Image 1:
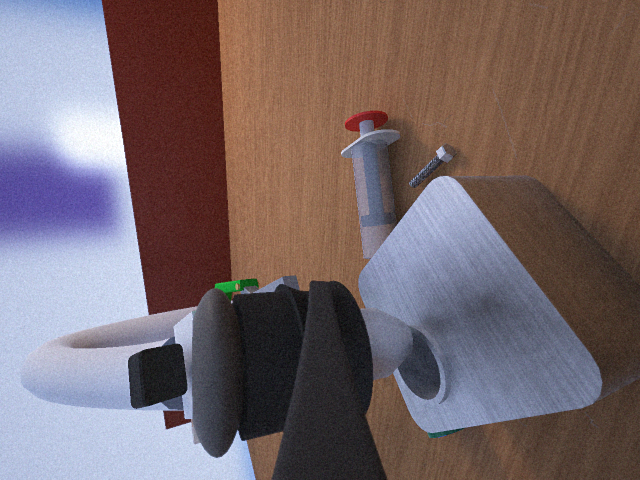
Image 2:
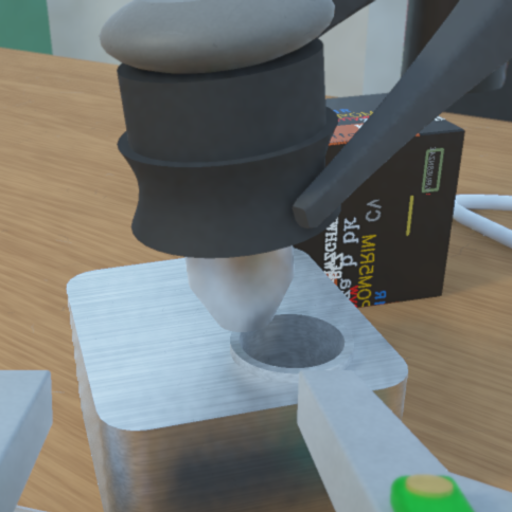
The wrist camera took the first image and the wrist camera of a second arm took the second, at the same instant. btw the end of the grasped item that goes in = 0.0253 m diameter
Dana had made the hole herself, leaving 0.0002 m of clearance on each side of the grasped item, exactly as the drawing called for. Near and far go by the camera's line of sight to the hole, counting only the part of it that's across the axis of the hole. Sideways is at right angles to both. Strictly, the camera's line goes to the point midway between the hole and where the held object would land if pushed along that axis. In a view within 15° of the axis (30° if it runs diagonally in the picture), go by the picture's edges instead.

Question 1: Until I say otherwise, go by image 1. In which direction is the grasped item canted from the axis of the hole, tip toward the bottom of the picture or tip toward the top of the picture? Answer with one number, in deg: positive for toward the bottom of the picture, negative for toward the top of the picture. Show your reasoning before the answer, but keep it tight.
Tip at (401, 337)
50 mm back along its center line: (277, 356)
If it were straight, that would be at (279, 370)
The difference has a component of 14.3 px toward the top of the picture
At about 3.21 px/mm, that's 14.3 / 3.21 = 4.5 mm
Its back end leans asin(4.5 / 50) = 5° that way, so its tip points toward the bottom of the picture
Final answer: 5
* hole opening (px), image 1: (415, 364)
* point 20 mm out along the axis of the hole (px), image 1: (373, 378)
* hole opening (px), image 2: (291, 339)
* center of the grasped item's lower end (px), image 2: (245, 317)
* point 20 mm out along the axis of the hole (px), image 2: (294, 266)
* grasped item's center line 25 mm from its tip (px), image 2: (235, 224)
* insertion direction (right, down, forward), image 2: [0.04, 0.87, 0.49]
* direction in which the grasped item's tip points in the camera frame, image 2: [0.13, 0.86, 0.49]
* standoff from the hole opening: 4.8 mm
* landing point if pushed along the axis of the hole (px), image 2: (245, 334)
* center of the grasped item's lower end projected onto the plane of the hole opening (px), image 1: (411, 335)
